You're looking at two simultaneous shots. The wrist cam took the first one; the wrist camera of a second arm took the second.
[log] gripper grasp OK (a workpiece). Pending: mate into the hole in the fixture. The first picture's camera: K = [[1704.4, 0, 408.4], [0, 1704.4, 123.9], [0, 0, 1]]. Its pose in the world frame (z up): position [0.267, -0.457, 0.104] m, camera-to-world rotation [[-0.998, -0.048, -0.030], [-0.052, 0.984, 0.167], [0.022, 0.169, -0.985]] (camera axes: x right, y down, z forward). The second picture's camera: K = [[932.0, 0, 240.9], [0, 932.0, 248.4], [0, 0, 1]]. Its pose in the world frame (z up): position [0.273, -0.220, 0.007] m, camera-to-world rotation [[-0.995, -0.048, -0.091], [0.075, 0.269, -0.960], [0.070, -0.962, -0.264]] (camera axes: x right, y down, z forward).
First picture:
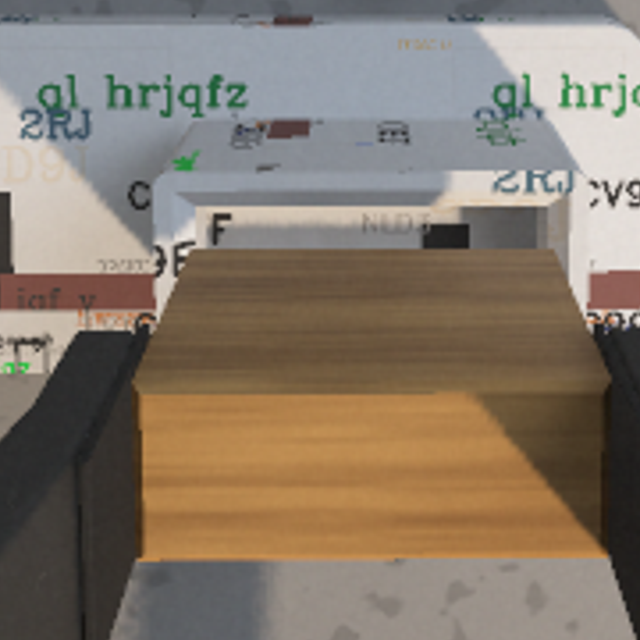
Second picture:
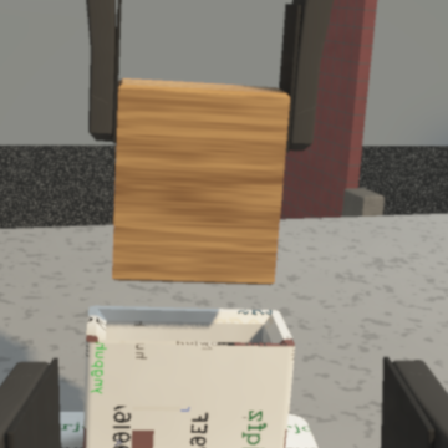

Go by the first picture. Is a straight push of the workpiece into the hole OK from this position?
Yes. It's lined up and straight, so slide it straight in.

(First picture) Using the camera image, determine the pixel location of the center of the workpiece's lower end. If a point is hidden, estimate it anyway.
[372, 316]

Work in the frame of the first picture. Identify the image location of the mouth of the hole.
[372, 283]

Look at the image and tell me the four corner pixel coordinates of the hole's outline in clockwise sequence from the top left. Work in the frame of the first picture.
[192, 210], [550, 209], [547, 355], [195, 357]

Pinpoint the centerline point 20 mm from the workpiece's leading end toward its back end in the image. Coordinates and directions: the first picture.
[372, 383]

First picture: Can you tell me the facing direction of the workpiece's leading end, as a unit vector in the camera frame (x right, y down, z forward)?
[-0.02, -0.17, 0.99]

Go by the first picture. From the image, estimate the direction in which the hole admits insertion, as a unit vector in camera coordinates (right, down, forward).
[-0.02, -0.17, 0.99]

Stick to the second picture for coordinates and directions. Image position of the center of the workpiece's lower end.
[191, 274]

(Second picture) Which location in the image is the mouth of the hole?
[188, 325]

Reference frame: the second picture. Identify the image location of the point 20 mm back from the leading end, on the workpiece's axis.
[197, 183]

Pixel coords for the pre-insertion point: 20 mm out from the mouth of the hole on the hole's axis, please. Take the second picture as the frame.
[193, 236]

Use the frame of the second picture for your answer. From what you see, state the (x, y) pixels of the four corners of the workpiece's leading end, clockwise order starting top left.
[115, 264], [262, 268], [270, 285], [115, 280]

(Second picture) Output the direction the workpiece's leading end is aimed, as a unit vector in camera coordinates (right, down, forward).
[-0.07, 0.96, 0.26]

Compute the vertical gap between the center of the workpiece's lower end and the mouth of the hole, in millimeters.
12

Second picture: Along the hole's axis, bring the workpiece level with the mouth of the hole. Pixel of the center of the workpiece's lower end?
[188, 325]

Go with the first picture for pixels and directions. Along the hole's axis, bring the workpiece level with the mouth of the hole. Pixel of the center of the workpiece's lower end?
[372, 283]
